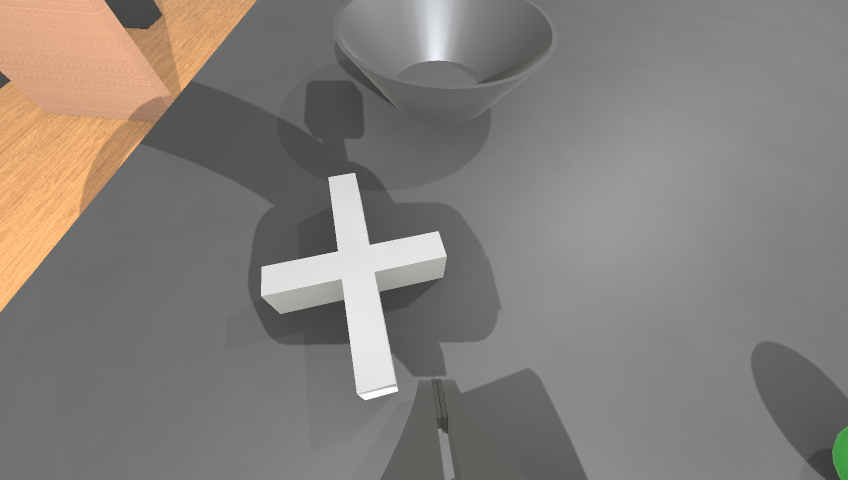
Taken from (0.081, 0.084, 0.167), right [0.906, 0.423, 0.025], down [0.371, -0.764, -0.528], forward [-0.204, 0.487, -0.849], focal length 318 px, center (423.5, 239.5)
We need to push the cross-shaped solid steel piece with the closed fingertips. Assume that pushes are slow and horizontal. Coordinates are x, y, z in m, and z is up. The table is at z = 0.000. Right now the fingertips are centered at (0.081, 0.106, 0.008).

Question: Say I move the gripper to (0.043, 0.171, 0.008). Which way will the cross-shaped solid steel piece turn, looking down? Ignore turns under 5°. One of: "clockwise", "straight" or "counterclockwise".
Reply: counterclockwise
